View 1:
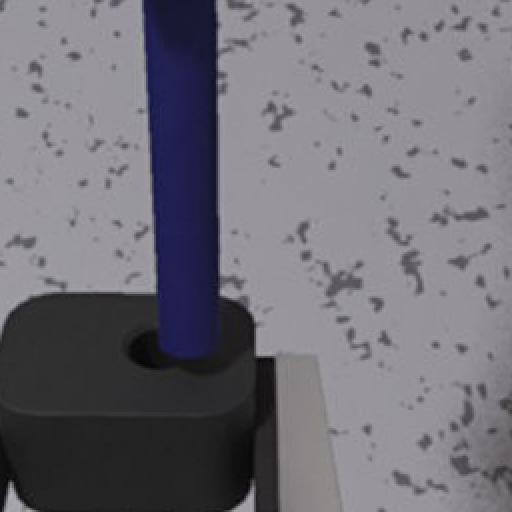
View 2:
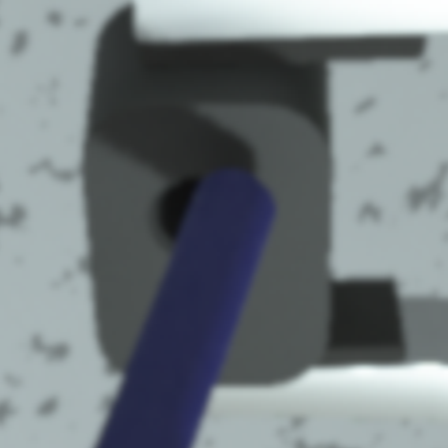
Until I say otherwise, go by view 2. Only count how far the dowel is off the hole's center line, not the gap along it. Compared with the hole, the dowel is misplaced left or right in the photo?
Right
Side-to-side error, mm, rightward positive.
3 mm
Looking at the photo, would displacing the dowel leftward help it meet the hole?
Yes
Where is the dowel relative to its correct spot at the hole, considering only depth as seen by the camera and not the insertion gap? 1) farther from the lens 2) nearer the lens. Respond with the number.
2
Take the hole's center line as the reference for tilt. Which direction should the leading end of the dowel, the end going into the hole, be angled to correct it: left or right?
left
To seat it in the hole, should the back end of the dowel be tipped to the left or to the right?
right
